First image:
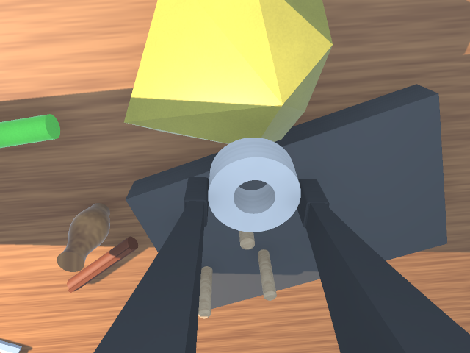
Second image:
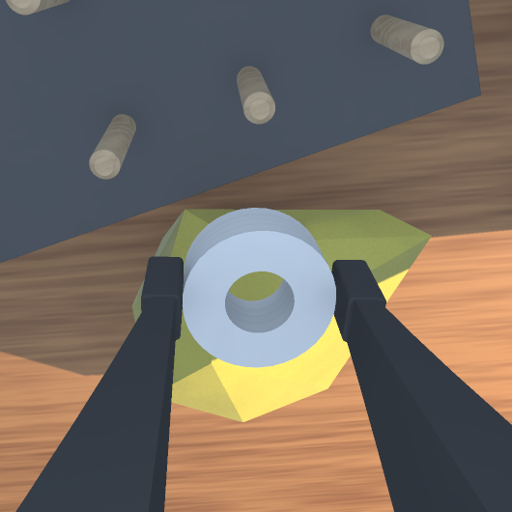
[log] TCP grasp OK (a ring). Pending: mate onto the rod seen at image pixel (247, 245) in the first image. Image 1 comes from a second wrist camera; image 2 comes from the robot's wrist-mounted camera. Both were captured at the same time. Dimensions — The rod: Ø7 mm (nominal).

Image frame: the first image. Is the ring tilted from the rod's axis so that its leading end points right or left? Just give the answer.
Right
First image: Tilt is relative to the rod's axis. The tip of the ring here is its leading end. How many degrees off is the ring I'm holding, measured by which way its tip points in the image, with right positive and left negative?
1.6°
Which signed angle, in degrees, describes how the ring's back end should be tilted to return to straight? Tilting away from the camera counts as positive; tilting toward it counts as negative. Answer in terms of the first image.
-4.6°
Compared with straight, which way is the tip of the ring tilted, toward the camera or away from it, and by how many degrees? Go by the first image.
Toward the camera, 4.6°
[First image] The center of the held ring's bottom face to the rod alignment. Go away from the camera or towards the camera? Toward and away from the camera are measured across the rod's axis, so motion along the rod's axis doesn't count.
Away
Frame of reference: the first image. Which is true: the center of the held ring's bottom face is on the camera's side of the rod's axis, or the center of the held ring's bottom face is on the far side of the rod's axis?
Camera's side
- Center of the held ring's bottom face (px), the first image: (251, 174)
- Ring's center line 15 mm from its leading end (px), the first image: (254, 197)
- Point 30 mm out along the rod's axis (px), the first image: (252, 296)
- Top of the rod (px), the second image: (259, 109)
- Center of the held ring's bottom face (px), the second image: (253, 273)
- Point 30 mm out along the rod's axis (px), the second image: (275, 152)
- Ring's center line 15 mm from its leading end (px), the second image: (259, 302)
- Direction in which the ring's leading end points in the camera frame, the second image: [-0.05, -0.40, 0.92]
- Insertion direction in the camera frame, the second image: [-0.03, -0.47, 0.88]
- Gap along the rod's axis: 2.9 mm
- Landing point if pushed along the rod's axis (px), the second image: (252, 267)
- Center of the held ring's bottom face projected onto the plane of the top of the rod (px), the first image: (251, 171)
